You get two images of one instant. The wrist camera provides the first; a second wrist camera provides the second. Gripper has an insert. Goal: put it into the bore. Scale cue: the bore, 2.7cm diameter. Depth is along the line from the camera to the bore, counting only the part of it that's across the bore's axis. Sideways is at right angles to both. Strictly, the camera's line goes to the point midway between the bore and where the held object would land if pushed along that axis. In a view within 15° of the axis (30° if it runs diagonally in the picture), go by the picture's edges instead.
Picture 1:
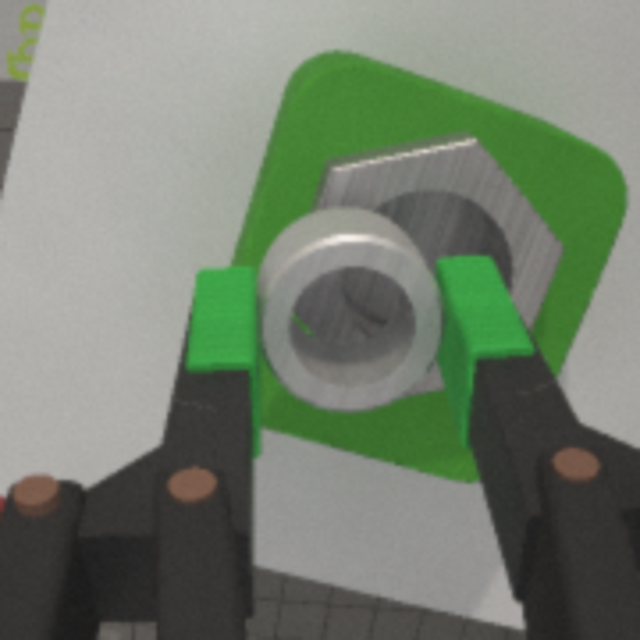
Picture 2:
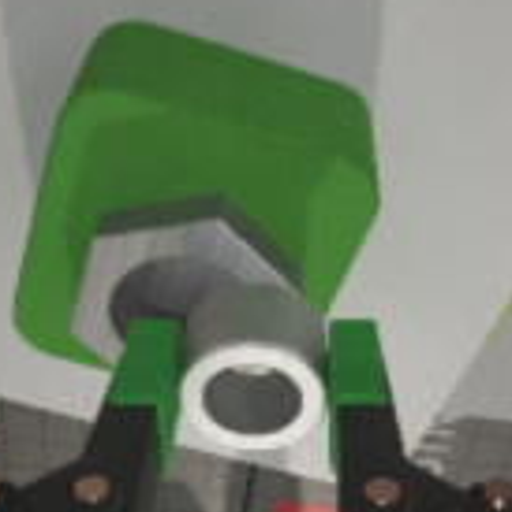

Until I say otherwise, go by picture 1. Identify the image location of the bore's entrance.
(427, 276)
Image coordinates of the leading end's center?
(342, 290)
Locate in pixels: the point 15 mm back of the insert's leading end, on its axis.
(352, 326)
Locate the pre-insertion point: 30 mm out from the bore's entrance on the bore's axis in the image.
(468, 348)
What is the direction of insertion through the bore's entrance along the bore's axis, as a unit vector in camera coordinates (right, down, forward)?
[0.05, -0.41, 0.91]
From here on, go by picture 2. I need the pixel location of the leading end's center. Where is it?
(256, 339)
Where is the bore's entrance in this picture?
(182, 316)
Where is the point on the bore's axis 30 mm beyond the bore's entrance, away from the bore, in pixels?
(164, 437)
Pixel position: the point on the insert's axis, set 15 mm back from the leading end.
(252, 398)
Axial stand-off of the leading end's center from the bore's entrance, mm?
5.9 mm
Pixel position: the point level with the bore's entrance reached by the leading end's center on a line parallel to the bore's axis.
(257, 317)
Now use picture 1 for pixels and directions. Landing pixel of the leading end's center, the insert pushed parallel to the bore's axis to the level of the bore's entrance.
(339, 278)
